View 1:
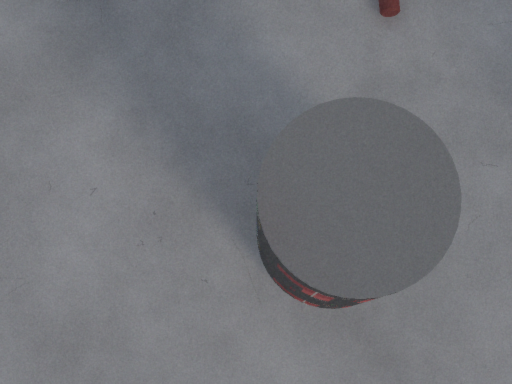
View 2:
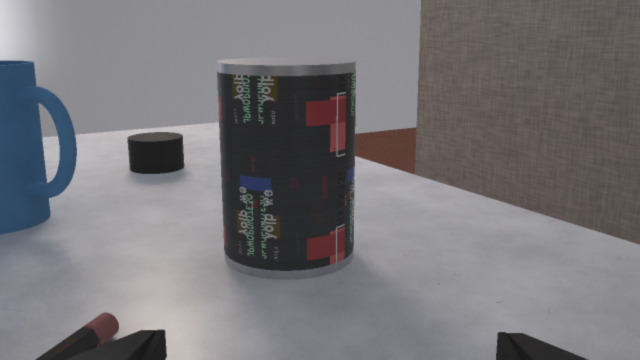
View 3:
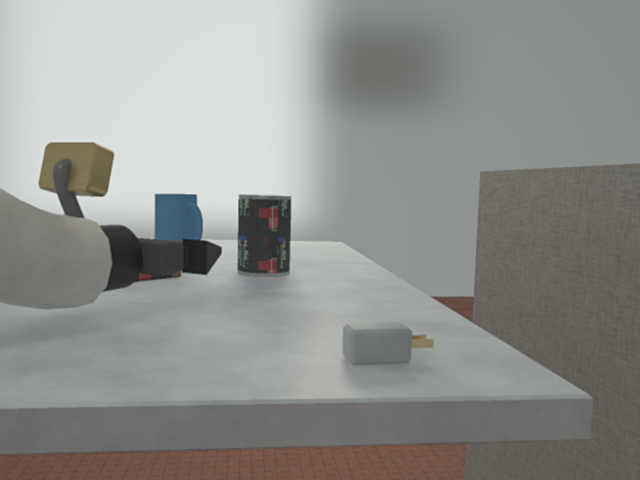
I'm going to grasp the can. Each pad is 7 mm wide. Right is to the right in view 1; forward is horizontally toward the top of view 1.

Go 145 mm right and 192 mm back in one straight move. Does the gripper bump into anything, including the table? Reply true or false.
true
